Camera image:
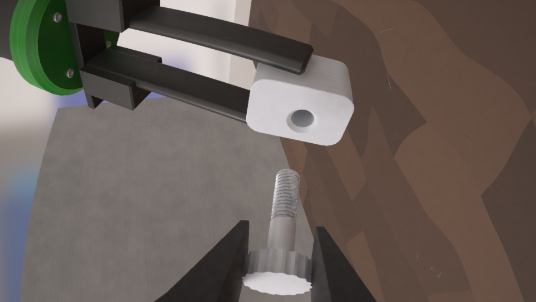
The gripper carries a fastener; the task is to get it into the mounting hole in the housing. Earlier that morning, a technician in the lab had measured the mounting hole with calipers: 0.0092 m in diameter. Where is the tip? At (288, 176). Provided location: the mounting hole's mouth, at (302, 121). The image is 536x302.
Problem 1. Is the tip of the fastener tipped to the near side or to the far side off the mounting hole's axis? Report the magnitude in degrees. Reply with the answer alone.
0°
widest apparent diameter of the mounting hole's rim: 23 px
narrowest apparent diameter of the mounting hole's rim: 18 px
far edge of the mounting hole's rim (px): (301, 130)
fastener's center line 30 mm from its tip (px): (279, 260)
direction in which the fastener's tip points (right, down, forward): [0.12, -0.72, 0.68]

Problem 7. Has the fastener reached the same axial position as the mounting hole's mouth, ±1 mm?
no
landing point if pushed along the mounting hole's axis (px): (293, 121)
